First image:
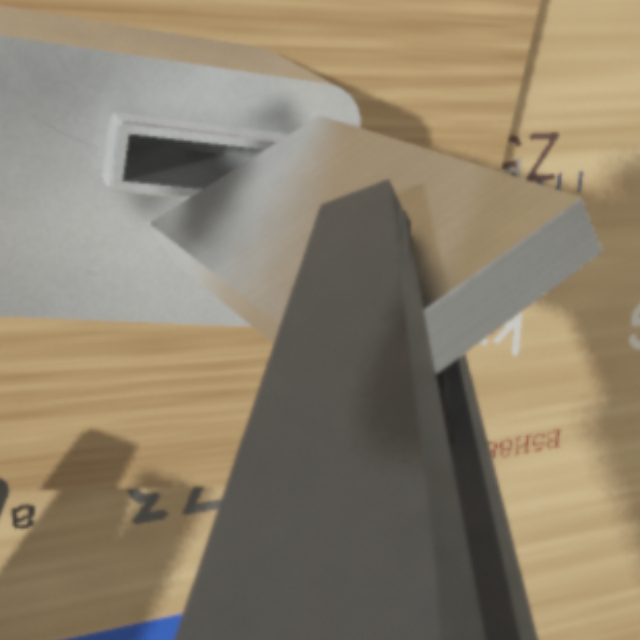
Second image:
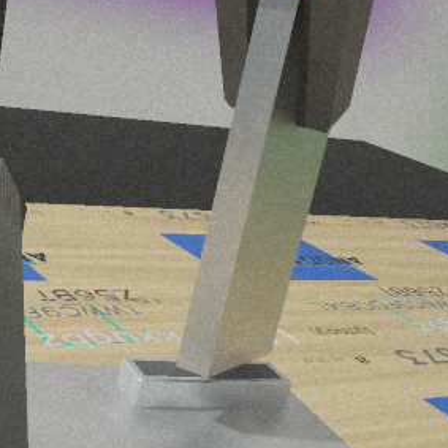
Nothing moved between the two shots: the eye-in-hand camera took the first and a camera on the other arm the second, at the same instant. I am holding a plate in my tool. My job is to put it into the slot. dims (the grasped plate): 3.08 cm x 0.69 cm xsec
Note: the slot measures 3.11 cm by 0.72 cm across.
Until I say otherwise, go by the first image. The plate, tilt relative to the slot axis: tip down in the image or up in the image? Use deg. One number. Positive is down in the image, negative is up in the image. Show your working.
Tip at (246, 186)
50 mm back along its center line: (399, 266)
If it were straight, that would be at (375, 305)
The difference has a component of 33.5 px up in the image
At about 8.2 px/mm, that's 33.5 / 8.2 = 4.1 mm
Its back end leans asin(4.1 / 50) = 5° that way, so its tip points down in the image
Answer: 5
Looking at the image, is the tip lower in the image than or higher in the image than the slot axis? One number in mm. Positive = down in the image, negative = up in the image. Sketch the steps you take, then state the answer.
Tip at (246, 186), slot at (228, 168)
Gap along the axis ≈ 3.0 mm
Pushed straight in, it lands at (241, 181)
Its miss has a component of 14.5 px down in the image
Scale that way ≈ 6.32 px/mm
Offset = 14.5 / 6.32 = 2.3 mm
Answer: 2.3
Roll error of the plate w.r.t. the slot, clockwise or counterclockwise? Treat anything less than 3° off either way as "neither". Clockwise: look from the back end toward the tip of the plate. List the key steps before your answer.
Across its tip, its midline runs from (160, 242) to (329, 134)
Matched to the slot, that would run from (146, 177) to (338, 195)
So it's rolled about 37° counterclockwise
Answer: counterclockwise
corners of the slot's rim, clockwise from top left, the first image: (128, 133), (326, 156), (318, 200), (122, 181)
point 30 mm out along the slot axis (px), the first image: (292, 227)
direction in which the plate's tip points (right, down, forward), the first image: [-0.46, -0.25, 0.85]
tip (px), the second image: (225, 360)
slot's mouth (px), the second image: (208, 369)
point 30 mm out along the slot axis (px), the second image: (244, 227)
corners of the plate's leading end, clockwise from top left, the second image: (175, 366), (241, 345), (270, 354), (207, 378)
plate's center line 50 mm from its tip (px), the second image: (289, 103)
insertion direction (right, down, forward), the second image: [-0.18, 0.88, 0.45]
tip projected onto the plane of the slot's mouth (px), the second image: (222, 373)
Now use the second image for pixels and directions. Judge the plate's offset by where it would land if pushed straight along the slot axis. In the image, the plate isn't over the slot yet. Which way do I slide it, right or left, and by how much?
Left, 3.0 mm
